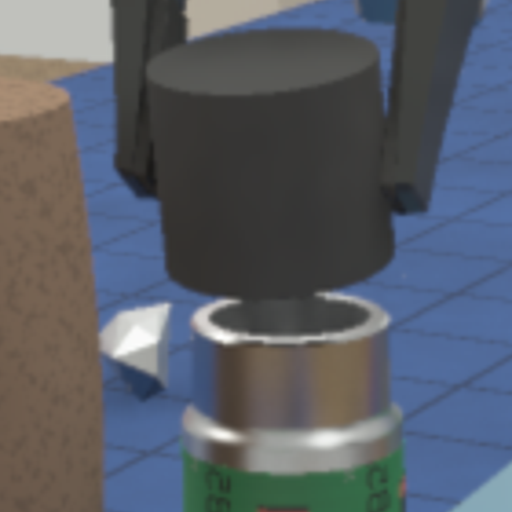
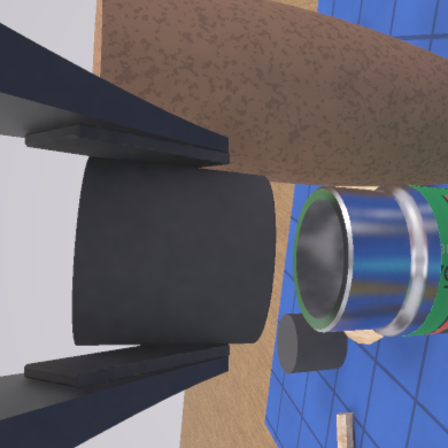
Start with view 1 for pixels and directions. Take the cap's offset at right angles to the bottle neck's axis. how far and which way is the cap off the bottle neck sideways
1.2 mm left
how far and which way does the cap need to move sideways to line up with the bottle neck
1.2 mm right
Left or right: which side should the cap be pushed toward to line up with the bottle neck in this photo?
right
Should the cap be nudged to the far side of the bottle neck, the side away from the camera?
Yes
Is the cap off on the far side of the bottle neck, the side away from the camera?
No
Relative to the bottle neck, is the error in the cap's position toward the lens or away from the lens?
Toward the lens
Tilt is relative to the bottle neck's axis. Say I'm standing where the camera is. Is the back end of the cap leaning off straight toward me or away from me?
Toward
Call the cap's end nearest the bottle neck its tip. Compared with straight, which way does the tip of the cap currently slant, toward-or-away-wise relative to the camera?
Away from the camera
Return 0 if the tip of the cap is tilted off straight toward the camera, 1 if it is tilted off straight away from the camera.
1
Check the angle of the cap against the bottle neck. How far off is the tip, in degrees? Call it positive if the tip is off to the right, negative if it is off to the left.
+3.6°
